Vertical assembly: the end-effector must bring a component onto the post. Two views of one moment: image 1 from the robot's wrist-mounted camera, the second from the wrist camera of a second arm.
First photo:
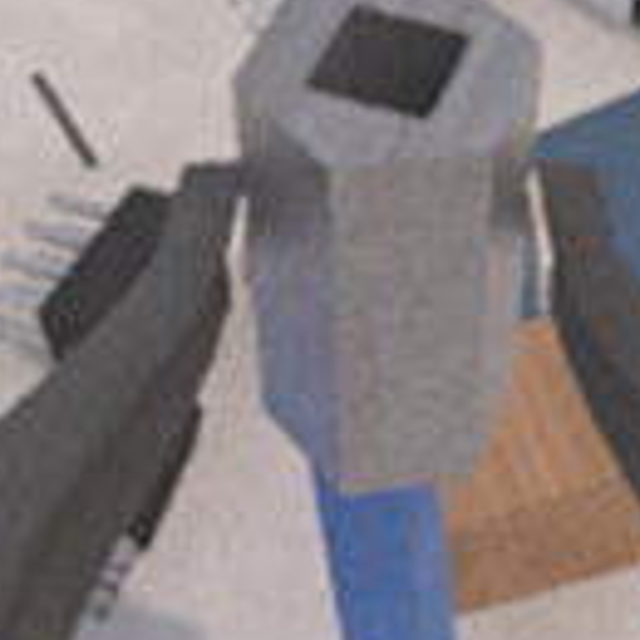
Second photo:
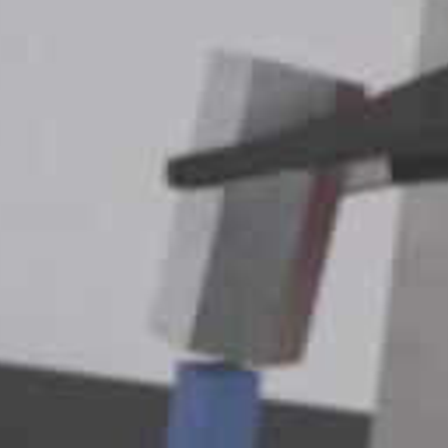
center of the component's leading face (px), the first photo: [389, 396]
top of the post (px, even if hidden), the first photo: [369, 424]
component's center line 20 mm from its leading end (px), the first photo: [389, 256]
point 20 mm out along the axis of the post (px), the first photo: [347, 273]
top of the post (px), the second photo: [219, 367]
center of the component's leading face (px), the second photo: [224, 347]
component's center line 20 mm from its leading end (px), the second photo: [256, 215]
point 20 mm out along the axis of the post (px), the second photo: [235, 231]
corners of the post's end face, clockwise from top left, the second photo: [174, 361], [229, 359], [264, 374], [209, 375]
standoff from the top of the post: 2.5 mm
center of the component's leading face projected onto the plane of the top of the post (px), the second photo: [222, 364]
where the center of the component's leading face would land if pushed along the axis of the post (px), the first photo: [391, 414]

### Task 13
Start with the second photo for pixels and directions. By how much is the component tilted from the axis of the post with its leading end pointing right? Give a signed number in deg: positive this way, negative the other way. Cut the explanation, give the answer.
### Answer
-7

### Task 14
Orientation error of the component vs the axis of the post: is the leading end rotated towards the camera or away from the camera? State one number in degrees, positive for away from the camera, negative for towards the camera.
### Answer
-1

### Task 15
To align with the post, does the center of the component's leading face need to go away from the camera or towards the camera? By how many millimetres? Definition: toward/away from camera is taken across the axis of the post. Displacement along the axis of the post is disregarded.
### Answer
2.3 mm towards

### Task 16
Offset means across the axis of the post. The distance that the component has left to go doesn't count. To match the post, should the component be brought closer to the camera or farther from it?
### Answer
Closer
